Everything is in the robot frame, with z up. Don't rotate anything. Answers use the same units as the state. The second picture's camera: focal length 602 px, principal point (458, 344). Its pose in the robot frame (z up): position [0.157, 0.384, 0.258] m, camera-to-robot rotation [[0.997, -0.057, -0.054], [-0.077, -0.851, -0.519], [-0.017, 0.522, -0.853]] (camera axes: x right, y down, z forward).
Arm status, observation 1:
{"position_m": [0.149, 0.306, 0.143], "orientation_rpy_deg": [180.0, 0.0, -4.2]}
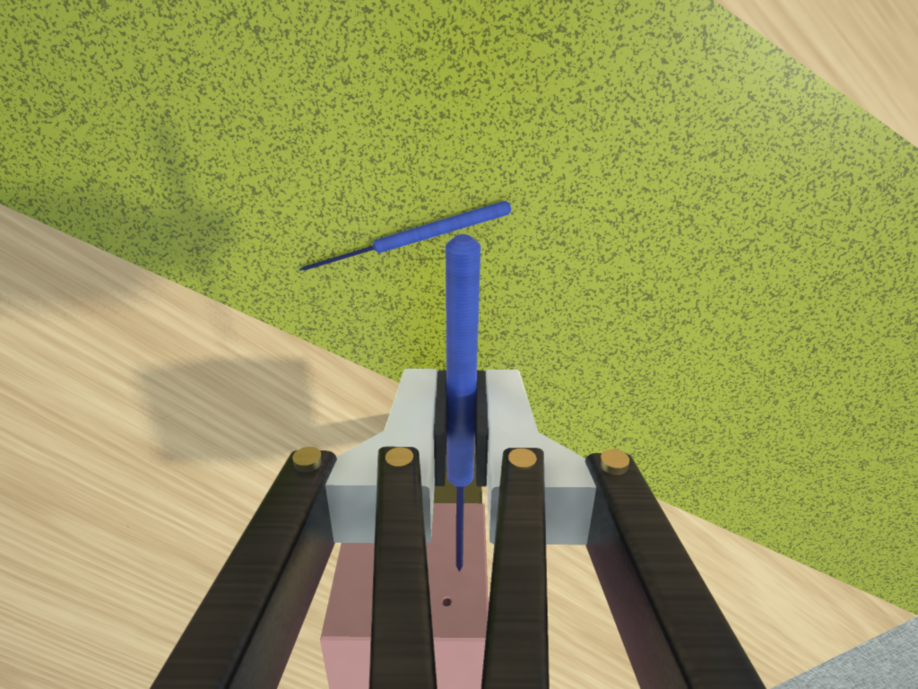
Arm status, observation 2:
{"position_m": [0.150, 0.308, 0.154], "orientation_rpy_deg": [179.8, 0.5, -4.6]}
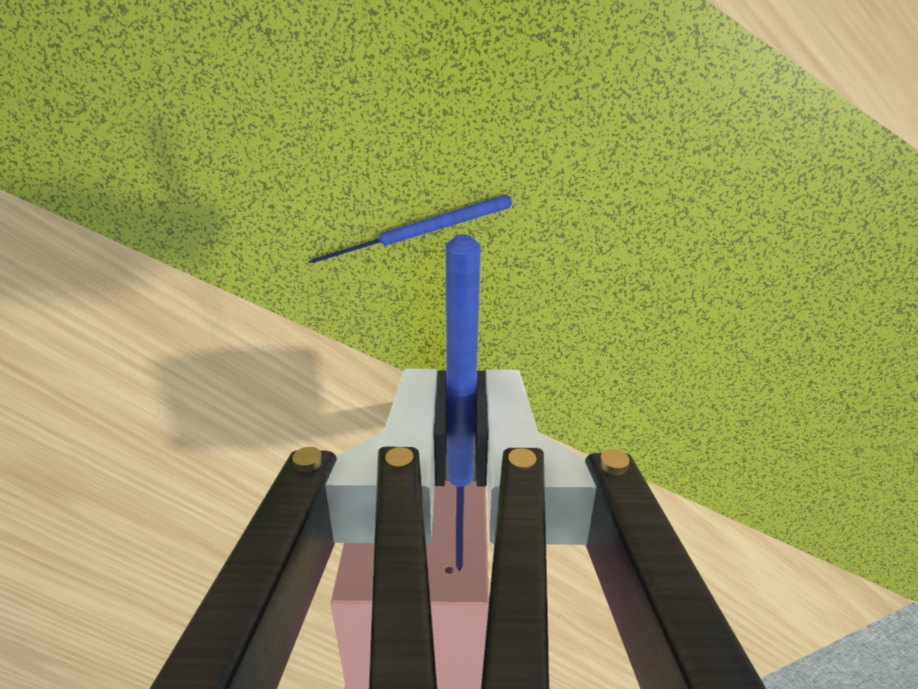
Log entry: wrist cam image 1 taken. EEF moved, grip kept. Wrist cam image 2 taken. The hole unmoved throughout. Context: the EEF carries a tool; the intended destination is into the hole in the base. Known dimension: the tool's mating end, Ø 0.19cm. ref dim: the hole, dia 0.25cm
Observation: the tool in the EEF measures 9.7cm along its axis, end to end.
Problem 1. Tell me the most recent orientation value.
[179.8, 0.5, -4.6]

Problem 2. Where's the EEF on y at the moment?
0.308

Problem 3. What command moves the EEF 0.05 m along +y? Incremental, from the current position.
[0.000, 0.050, 0.000]
